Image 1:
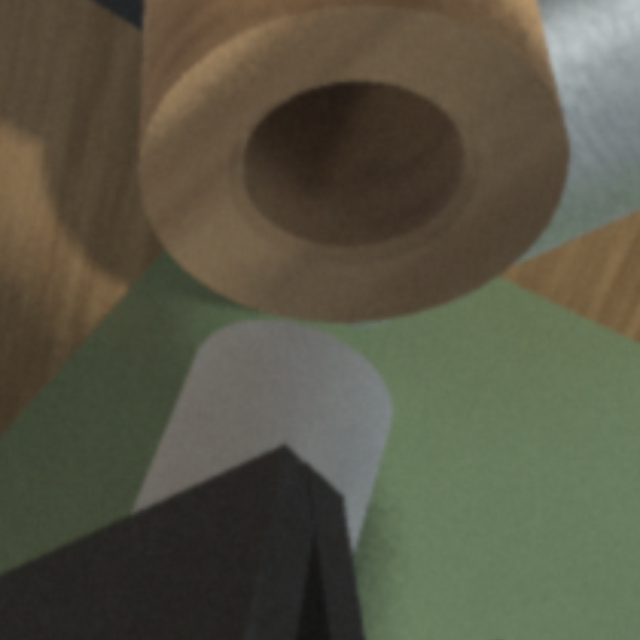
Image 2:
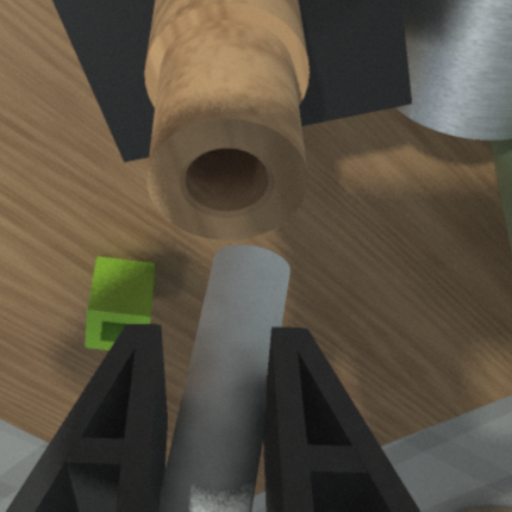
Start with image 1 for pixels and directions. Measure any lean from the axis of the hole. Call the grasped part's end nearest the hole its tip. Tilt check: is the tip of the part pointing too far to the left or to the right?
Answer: right
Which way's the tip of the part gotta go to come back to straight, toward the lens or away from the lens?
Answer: Toward
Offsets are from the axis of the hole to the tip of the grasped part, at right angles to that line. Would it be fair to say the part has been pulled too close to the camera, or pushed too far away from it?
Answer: pushed
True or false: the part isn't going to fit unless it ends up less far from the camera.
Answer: True
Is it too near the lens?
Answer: No
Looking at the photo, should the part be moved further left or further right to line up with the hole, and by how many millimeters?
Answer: Further right, 3.3 mm
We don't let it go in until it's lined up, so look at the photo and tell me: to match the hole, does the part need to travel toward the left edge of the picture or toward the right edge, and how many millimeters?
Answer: Toward the right edge, 3.3 mm
